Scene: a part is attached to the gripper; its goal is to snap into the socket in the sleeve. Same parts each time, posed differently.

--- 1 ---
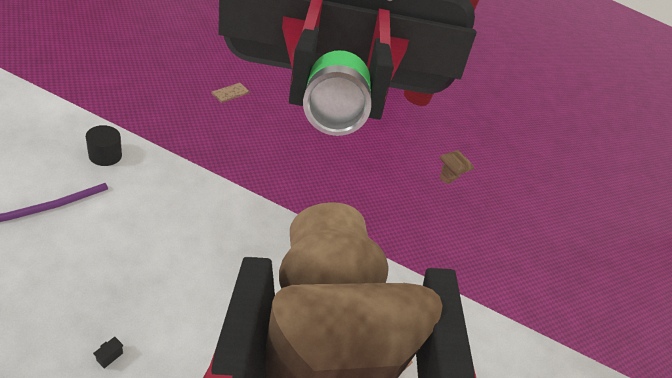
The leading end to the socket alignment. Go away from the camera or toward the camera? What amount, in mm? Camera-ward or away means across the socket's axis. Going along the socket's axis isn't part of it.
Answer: 5.7 mm toward
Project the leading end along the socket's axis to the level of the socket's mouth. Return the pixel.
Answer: (338, 121)
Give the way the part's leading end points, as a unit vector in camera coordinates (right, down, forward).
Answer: [-0.12, -0.75, 0.65]
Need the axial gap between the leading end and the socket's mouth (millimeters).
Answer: 56.8

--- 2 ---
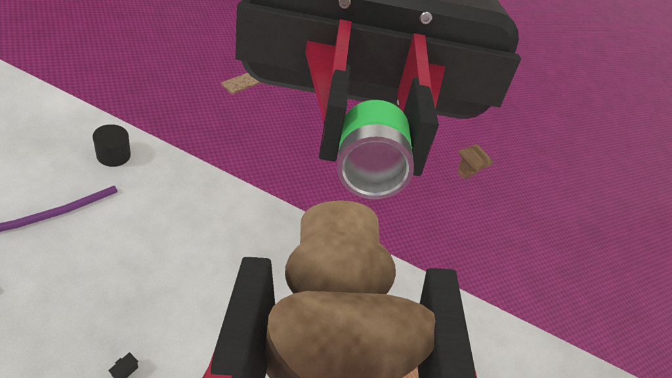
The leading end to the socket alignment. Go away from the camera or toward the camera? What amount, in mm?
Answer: 8.2 mm away
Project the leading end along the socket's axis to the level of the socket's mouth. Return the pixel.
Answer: (345, 145)
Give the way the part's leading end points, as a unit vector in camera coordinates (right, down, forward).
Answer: [-0.01, -0.85, 0.53]
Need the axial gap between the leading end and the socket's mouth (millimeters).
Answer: 31.8

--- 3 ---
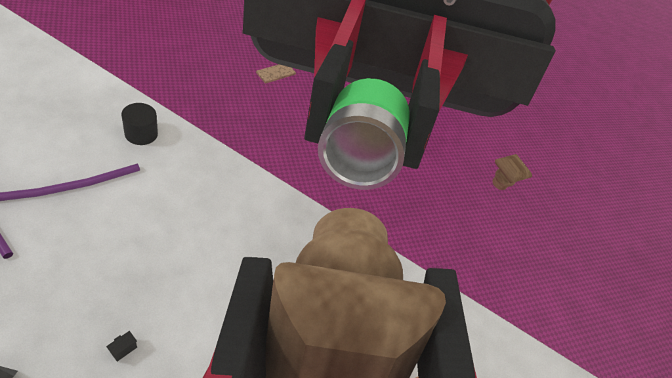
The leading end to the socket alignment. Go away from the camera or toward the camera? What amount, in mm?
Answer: 10.2 mm toward
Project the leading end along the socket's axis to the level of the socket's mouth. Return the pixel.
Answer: (361, 187)
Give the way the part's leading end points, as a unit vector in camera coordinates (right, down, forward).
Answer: [0.06, -0.61, 0.79]
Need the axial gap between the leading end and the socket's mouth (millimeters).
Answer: 19.1

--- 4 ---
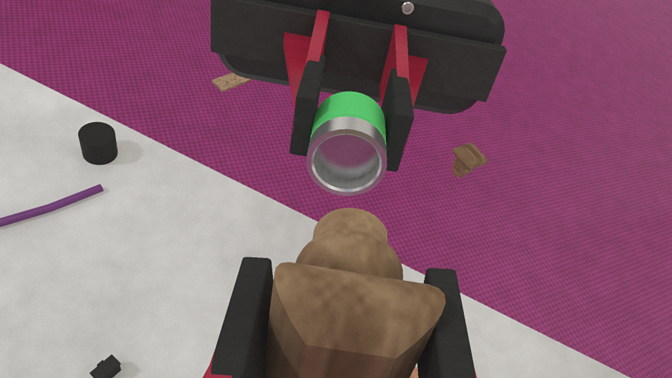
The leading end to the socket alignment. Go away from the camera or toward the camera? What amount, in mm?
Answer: 3.1 mm toward
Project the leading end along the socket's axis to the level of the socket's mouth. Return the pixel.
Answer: (353, 173)
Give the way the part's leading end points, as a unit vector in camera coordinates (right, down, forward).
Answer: [0.06, -0.61, 0.79]
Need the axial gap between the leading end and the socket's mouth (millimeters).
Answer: 24.9
